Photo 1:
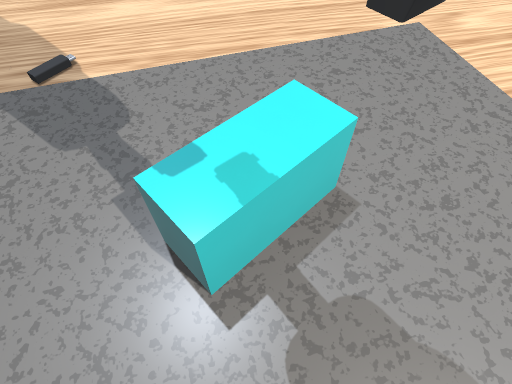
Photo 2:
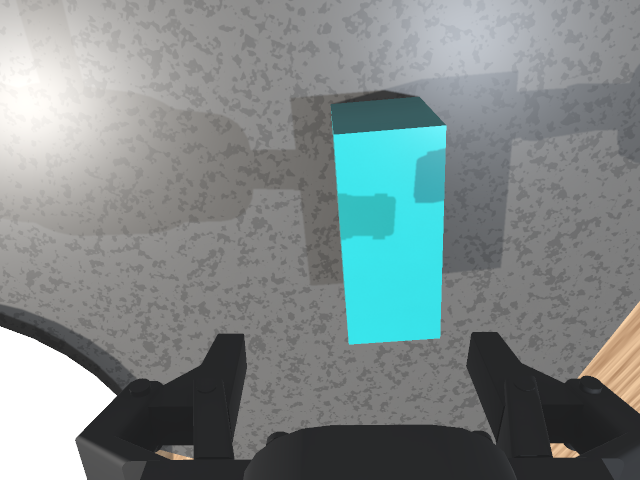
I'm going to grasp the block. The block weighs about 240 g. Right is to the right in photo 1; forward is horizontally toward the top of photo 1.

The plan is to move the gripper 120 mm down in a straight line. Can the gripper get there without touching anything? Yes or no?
No
